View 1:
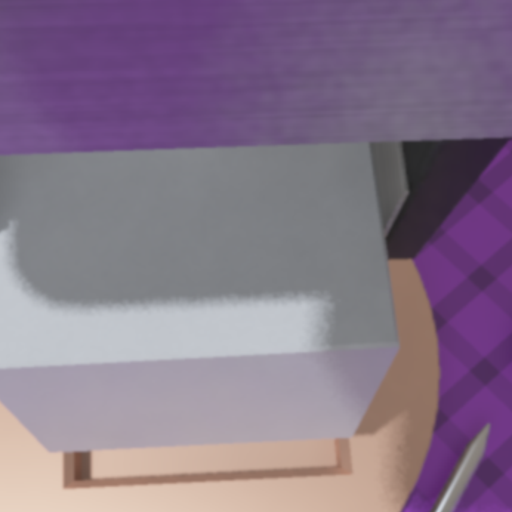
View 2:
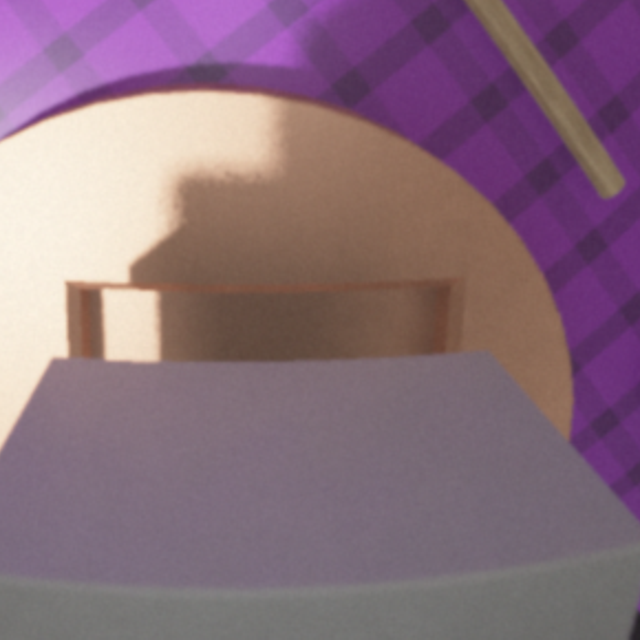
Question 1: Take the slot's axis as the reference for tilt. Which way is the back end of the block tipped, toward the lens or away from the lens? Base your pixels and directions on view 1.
Away from the lens
